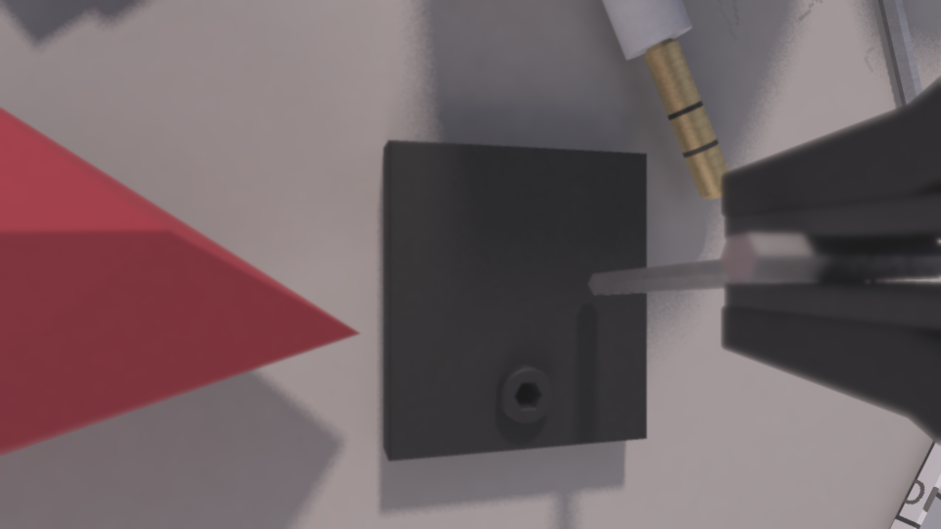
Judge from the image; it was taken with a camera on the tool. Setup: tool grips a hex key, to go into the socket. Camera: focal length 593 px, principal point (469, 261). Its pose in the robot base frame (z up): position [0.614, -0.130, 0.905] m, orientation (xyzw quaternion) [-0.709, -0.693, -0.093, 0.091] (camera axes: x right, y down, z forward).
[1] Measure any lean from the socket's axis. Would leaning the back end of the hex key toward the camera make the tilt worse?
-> No
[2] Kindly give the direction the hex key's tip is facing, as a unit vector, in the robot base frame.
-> [0.08, -0.06, -1.00]
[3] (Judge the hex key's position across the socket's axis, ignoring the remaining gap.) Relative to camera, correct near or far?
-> Near
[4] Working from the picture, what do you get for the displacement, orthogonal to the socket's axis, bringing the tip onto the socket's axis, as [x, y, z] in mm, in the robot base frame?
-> [17.9, -12.6, 0.0]
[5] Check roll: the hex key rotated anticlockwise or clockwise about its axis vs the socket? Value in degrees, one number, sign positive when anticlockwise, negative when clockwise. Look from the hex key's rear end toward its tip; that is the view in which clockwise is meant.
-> 0.0
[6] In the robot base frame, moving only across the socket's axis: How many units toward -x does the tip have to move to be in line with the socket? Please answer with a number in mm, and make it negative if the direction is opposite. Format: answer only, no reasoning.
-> -18
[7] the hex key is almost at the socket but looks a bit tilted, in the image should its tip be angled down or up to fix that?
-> its tip should be angled up.
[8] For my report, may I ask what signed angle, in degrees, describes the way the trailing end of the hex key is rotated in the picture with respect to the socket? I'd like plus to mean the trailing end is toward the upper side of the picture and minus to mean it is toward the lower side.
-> +5.4°
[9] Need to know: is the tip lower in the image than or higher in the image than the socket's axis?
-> Higher
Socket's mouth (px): (528, 396)
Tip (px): (597, 284)
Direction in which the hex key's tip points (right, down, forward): [-0.31, 0.08, 0.95]
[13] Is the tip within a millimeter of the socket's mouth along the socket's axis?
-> Yes
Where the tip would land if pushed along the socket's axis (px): (596, 284)
